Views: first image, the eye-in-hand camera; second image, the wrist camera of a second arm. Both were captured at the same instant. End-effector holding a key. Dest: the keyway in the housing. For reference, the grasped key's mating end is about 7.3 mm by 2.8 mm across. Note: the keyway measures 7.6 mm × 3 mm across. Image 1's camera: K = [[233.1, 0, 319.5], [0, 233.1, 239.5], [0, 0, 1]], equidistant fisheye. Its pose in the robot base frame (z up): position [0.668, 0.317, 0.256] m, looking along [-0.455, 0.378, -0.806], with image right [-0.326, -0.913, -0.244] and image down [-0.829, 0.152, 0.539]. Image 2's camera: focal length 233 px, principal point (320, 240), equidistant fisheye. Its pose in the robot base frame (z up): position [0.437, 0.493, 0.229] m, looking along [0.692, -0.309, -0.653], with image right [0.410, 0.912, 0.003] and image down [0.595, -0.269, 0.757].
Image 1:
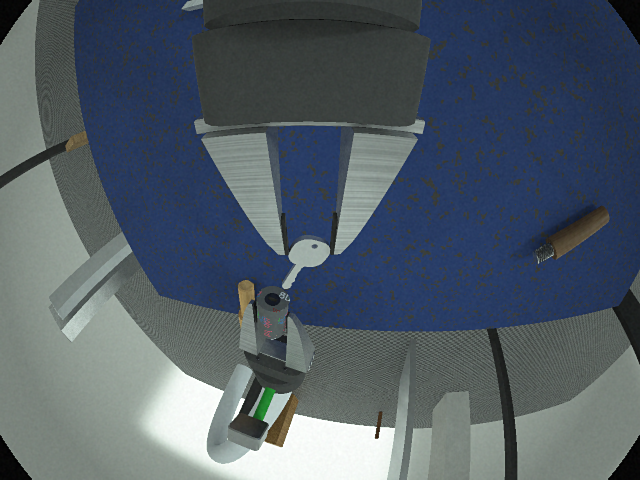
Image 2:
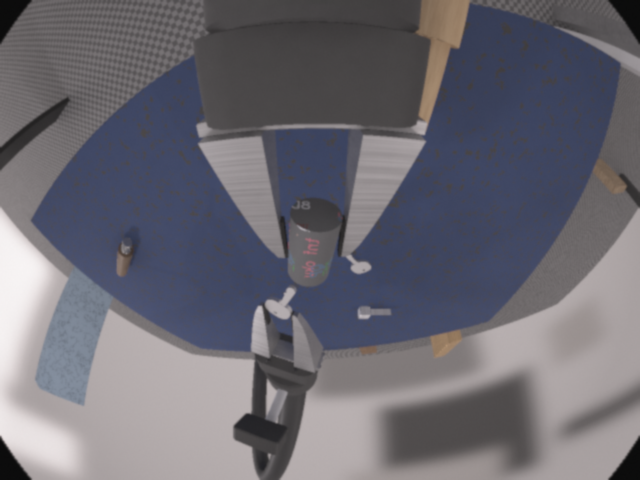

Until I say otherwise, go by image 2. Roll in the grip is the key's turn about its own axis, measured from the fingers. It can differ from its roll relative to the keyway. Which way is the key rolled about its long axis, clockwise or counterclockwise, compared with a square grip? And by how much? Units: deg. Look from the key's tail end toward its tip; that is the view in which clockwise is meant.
counterclockwise, 5°
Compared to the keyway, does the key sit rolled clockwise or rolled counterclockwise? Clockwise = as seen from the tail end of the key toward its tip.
counterclockwise
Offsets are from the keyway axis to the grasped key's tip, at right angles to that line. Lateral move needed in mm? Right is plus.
9 mm
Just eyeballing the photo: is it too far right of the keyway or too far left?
It's too far left.
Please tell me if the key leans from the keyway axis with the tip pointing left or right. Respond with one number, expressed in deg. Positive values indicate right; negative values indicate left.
17
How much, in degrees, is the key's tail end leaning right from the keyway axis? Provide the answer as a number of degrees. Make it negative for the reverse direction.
-17
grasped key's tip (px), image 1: (284, 287)
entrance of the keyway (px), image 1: (272, 299)
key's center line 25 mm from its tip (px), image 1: (298, 268)
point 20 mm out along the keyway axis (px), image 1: (273, 284)
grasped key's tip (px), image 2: (293, 287)
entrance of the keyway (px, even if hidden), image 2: (308, 271)
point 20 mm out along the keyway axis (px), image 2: (305, 286)
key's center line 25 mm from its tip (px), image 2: (283, 300)
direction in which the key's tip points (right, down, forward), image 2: [0.40, -0.60, -0.69]
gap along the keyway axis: 22 mm
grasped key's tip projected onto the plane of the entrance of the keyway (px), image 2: (294, 270)
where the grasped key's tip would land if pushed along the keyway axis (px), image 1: (283, 303)
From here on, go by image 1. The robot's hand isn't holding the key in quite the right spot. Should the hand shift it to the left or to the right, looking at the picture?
It should shift it to the left.
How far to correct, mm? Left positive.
9 mm
